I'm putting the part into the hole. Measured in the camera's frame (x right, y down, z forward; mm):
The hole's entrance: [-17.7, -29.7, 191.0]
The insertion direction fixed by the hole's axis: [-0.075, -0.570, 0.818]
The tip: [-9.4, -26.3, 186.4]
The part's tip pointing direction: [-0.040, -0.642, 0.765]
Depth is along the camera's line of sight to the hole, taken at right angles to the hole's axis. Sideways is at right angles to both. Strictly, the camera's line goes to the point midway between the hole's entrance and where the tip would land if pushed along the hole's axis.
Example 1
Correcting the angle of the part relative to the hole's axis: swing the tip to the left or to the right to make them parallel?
Left
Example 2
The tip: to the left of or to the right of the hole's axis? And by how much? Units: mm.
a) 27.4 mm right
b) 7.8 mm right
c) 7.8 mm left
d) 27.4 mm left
b
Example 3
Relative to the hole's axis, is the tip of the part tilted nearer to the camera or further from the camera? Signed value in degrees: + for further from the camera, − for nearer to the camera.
-5
